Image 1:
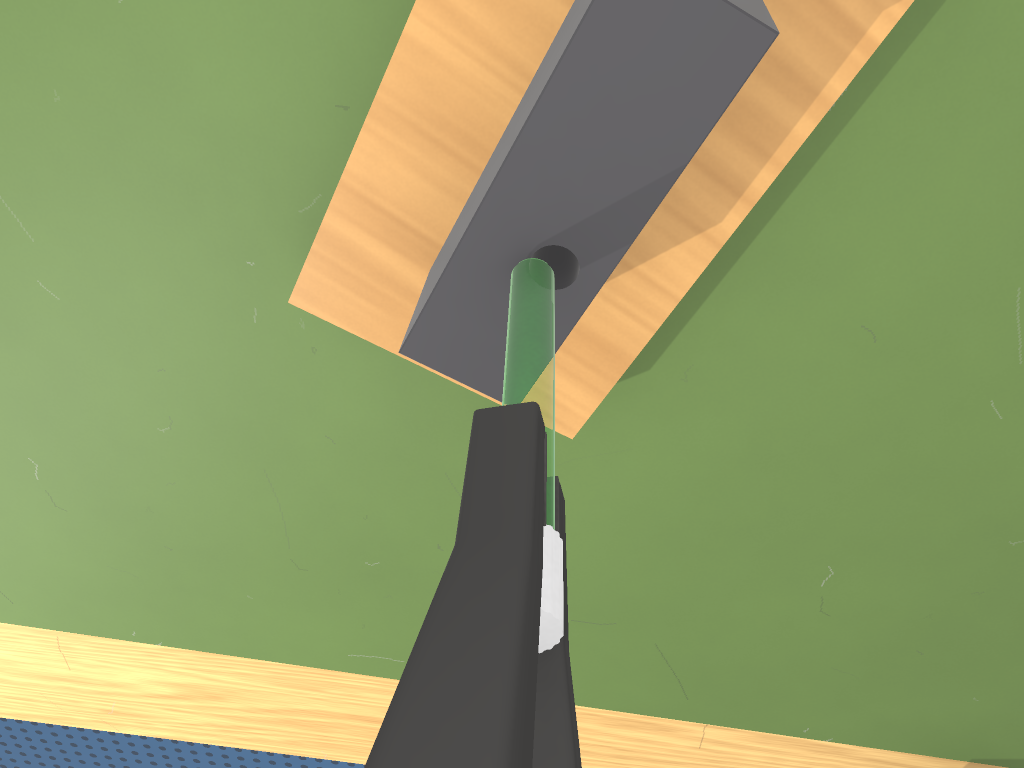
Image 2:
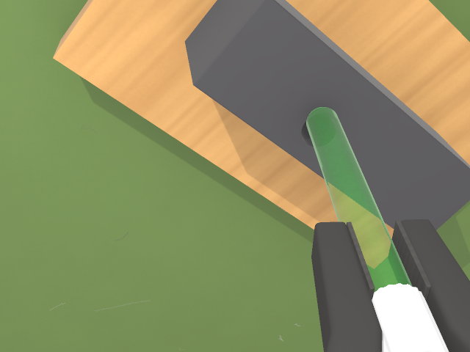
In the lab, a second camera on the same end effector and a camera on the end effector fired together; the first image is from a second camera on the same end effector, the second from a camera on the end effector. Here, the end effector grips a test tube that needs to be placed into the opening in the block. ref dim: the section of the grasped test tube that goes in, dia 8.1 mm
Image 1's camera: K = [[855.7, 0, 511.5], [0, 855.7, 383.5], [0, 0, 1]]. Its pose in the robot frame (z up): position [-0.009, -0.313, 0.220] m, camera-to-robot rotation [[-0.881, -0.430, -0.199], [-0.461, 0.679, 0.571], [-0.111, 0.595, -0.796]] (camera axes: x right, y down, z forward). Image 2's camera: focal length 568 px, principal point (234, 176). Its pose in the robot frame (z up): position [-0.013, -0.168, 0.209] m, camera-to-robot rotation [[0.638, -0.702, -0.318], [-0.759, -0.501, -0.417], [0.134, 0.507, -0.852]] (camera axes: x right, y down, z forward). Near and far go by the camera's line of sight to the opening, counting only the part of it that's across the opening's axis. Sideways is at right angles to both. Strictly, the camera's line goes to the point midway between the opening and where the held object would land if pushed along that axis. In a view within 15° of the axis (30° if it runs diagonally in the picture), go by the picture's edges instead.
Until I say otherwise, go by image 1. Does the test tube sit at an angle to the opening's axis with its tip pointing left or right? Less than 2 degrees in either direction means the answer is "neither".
Left
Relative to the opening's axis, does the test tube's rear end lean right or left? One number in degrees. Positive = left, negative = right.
-5
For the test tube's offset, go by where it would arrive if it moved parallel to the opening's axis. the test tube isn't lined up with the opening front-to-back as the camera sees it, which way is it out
back, away from the camera
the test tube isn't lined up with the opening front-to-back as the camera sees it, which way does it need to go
forward, toward the camera
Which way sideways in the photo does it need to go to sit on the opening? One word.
right
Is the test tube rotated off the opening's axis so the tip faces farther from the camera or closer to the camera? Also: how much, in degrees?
3 degrees closer
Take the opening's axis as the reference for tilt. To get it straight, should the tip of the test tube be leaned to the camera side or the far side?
Lean it 3° to the far side.
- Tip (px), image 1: (532, 274)
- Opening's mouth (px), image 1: (554, 267)
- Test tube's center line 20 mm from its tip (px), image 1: (530, 340)
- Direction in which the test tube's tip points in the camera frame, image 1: [0.04, -0.65, 0.76]
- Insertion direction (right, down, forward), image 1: [0.11, -0.59, 0.80]
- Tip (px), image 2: (321, 119)
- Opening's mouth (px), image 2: (318, 130)
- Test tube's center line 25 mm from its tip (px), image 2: (342, 174)
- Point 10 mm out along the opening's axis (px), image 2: (329, 148)
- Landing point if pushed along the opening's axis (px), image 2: (319, 117)
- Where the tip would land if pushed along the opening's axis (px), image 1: (533, 271)
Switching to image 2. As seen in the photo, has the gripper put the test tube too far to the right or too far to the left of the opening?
It has put it too far to the right.
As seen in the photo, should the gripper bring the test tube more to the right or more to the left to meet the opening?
It should bring it more to the left.
